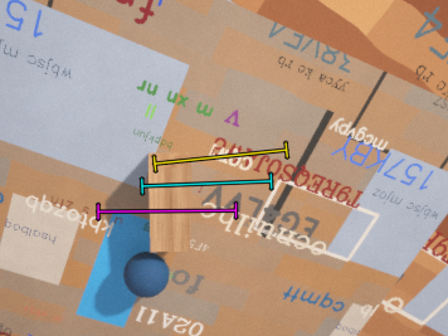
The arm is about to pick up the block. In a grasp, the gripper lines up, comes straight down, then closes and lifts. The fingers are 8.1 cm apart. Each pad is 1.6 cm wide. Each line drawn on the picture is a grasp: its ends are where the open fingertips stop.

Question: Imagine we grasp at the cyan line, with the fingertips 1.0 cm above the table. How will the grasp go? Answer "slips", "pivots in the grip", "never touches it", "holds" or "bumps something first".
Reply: holds
